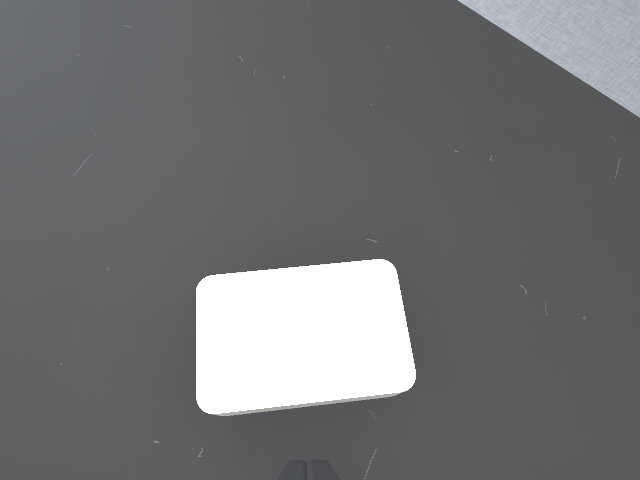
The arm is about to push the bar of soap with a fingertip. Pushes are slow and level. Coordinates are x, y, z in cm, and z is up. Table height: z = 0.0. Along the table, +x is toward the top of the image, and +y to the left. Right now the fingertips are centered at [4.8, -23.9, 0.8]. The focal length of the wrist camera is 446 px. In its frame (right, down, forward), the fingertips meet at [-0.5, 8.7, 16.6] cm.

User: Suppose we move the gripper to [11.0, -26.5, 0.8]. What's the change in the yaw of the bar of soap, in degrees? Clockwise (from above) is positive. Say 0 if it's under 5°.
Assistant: -40

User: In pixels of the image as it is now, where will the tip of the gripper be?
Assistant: [369, 312]

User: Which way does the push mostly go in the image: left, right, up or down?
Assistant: up

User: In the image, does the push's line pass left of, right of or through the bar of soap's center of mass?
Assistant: Right of it
